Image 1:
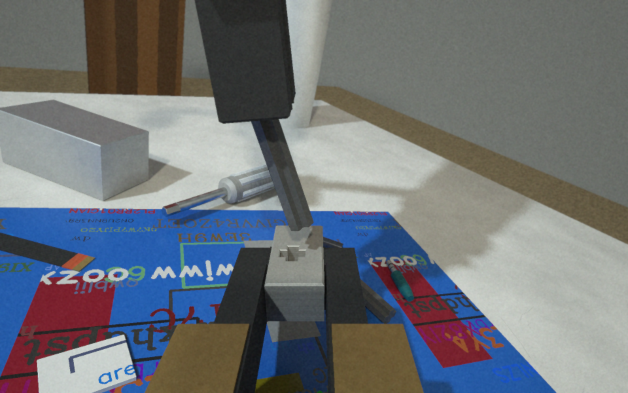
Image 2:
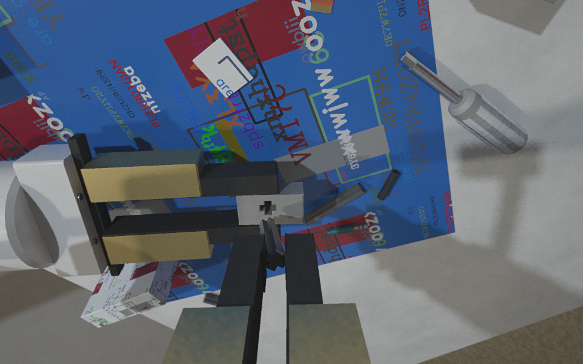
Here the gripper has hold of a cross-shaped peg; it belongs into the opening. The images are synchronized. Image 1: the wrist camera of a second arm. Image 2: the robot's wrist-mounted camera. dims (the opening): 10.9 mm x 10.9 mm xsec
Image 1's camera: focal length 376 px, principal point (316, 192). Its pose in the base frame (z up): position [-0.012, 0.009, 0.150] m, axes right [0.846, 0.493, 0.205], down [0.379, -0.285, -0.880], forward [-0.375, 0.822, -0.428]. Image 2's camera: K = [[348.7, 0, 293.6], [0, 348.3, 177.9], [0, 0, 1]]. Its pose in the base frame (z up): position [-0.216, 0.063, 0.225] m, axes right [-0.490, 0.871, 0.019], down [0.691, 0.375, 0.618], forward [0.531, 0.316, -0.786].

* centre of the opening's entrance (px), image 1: (292, 253)
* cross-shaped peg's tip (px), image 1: (301, 225)
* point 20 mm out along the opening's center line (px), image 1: (291, 211)
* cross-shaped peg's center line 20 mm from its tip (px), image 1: (286, 180)
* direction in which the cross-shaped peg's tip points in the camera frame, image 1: [0.30, 0.91, 0.30]
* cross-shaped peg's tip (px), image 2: (267, 225)
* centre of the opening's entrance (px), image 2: (268, 208)
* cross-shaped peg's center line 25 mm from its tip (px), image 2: (270, 237)
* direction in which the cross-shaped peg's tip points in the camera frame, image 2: [-0.14, -0.15, 0.98]
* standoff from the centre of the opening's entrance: 13.6 mm
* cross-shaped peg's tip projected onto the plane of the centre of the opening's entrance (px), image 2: (268, 213)
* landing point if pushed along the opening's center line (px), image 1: (302, 252)

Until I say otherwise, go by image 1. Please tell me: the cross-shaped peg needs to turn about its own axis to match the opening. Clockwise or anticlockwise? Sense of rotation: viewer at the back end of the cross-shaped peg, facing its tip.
anticlockwise

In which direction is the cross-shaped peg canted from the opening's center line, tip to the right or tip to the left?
right

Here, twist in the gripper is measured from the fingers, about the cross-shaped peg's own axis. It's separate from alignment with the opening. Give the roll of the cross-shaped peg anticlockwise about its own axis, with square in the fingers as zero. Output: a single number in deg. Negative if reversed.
-29.0

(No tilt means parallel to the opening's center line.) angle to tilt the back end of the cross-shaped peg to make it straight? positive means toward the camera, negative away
+8.4°

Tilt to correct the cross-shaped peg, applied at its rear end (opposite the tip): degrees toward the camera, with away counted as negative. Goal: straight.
8.4°
